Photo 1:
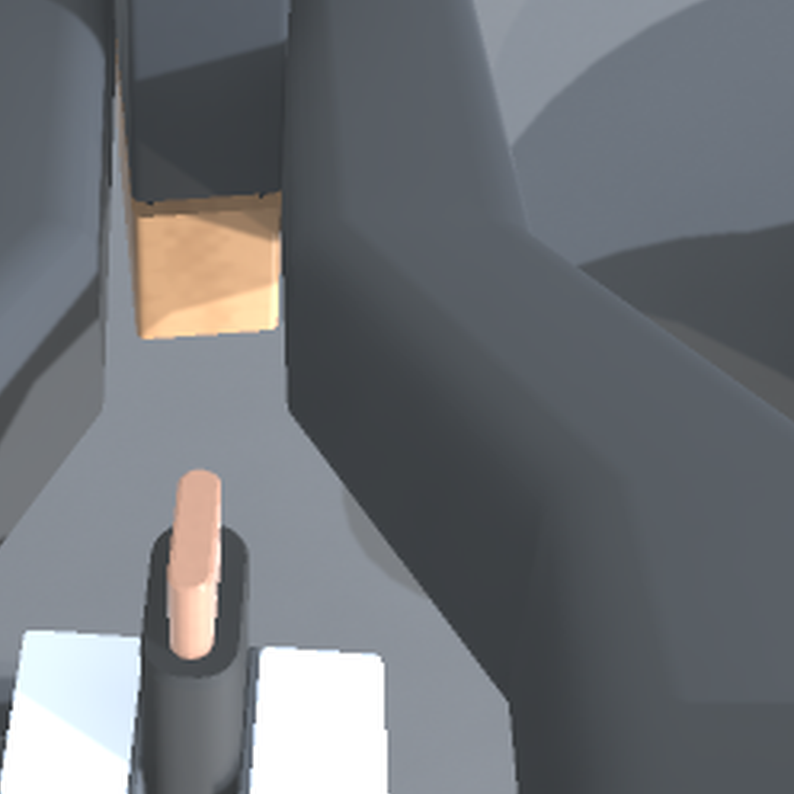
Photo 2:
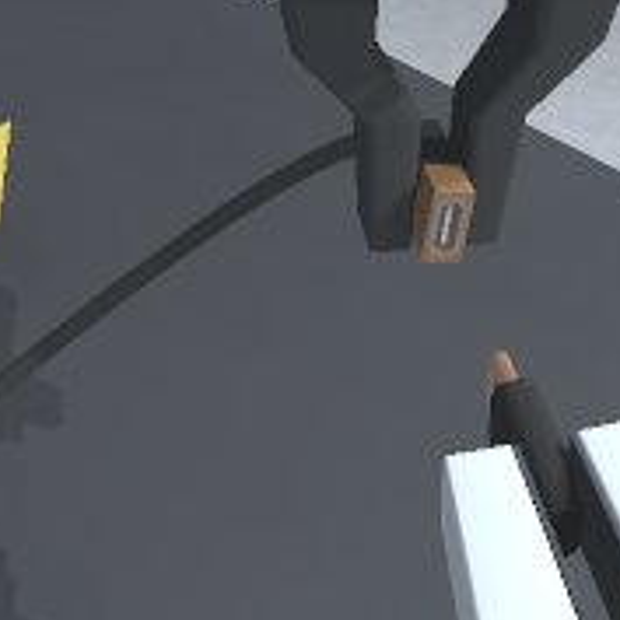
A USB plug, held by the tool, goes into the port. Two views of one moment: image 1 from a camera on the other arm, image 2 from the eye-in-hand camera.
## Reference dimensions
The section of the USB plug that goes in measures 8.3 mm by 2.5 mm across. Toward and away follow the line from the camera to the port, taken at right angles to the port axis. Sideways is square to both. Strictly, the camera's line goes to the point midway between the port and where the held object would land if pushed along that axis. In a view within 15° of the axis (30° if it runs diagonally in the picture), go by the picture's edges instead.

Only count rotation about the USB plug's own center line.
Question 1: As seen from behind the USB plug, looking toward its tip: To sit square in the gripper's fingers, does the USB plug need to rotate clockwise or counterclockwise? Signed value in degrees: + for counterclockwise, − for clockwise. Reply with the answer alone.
0
